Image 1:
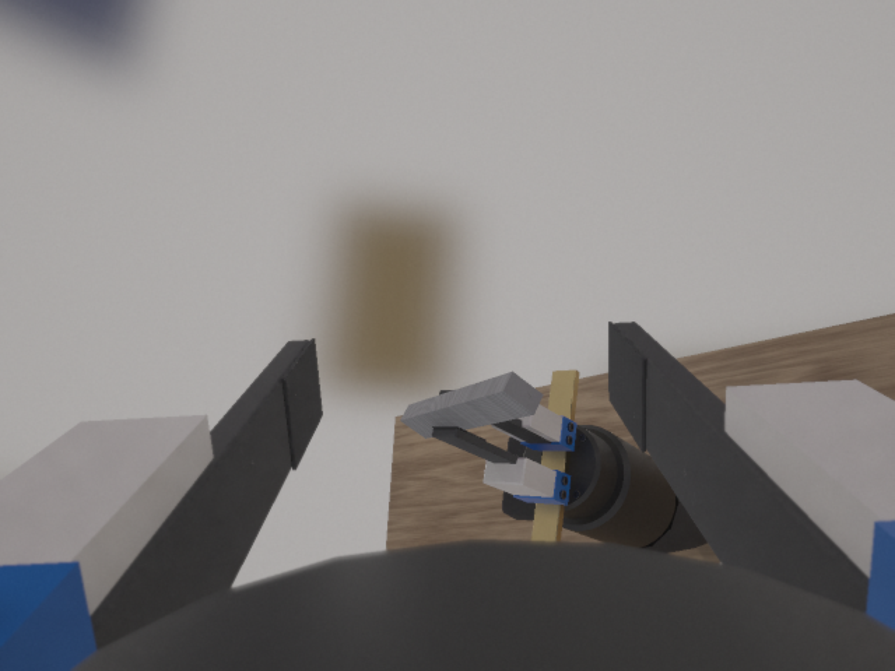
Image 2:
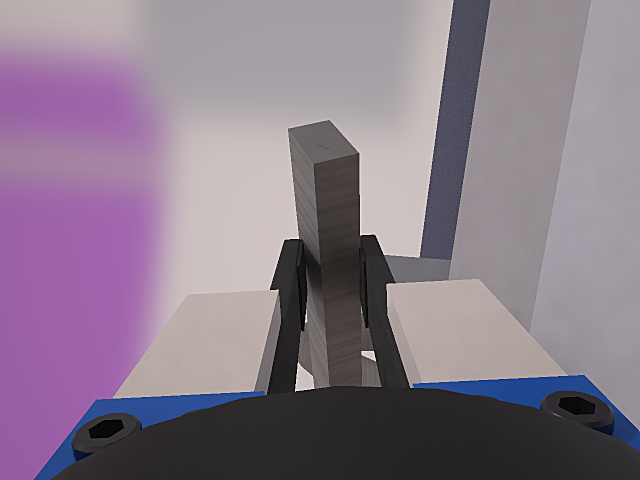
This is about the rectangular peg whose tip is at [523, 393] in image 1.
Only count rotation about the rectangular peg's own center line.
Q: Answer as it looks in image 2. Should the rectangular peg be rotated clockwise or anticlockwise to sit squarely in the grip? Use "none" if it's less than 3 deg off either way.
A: Clockwise
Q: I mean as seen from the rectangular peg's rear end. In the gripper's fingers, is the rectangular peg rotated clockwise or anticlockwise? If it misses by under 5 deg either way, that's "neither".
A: Anticlockwise
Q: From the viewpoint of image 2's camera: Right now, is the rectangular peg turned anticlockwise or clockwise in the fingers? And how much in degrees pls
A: 19 deg anticlockwise
